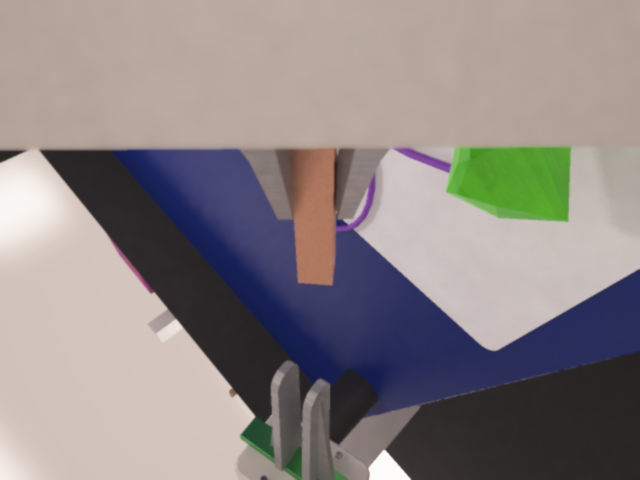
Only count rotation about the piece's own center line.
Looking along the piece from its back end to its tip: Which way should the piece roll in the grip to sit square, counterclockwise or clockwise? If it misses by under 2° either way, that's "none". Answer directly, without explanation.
counterclockwise
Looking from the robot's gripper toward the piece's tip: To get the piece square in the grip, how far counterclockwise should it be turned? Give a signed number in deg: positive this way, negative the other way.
7.2
